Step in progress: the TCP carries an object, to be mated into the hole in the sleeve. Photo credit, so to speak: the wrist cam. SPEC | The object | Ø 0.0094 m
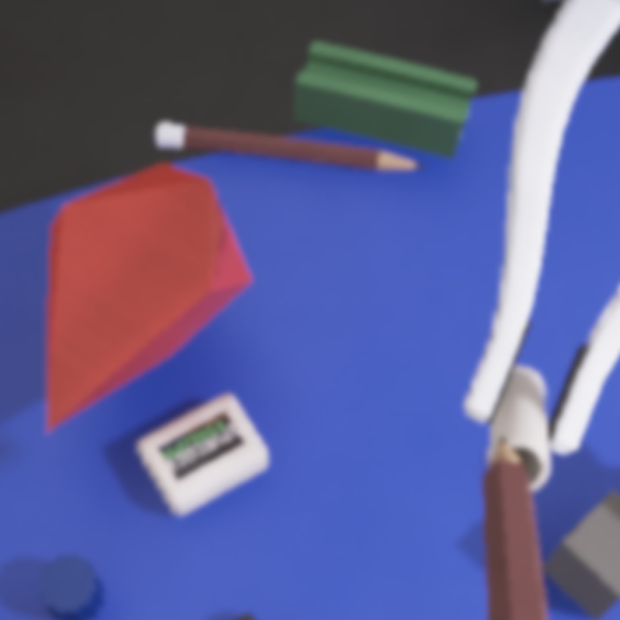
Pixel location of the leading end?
(502, 438)
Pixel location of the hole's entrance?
(518, 467)
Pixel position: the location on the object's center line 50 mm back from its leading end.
(513, 561)
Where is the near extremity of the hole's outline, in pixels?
(519, 445)
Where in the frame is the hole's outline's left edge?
(494, 467)
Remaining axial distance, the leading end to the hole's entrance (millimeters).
1.9 mm
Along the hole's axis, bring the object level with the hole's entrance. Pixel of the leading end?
(502, 435)
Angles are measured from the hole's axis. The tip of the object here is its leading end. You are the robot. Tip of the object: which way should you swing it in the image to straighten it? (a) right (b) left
a
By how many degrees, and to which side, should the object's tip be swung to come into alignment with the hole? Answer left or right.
3 degrees, right
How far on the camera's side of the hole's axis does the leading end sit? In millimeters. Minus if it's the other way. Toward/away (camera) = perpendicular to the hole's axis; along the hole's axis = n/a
7.3
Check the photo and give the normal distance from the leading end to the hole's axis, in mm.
8.0 mm
